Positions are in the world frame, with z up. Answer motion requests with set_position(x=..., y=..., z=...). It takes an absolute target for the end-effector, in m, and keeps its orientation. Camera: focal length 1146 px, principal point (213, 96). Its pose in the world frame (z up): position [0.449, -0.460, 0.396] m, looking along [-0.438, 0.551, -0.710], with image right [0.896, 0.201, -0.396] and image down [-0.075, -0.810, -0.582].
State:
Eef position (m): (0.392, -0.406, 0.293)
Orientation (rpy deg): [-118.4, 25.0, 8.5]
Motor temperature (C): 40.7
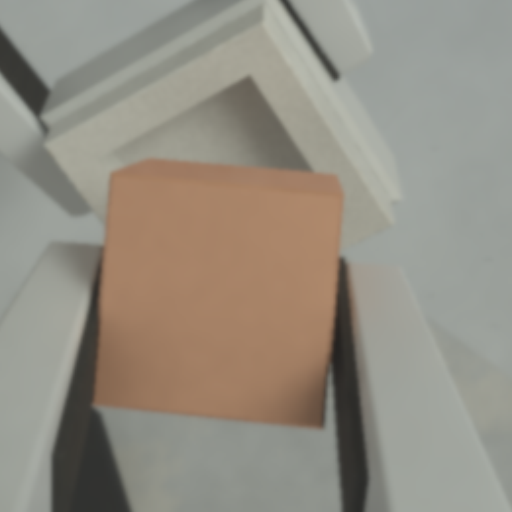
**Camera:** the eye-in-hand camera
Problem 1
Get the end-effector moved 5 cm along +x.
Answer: set_position(x=0.442, y=-0.406, z=0.293)
